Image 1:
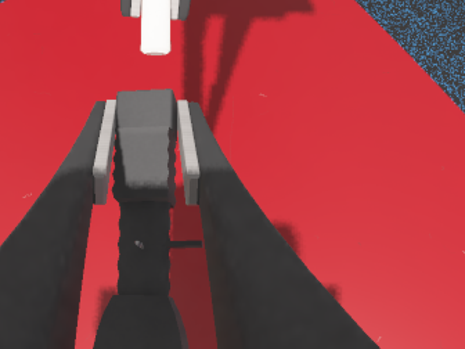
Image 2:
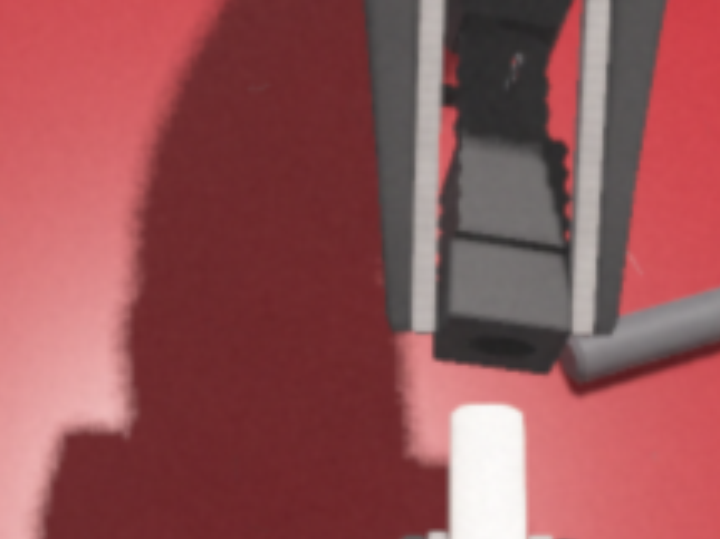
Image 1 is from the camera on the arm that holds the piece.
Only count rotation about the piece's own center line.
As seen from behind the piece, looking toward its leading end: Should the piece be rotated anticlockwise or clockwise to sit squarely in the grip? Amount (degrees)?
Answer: clockwise, 11 deg
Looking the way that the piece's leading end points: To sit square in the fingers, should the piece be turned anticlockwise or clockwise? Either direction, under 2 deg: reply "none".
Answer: clockwise
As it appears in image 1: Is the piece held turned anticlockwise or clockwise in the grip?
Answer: anticlockwise
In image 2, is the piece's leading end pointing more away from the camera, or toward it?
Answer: toward
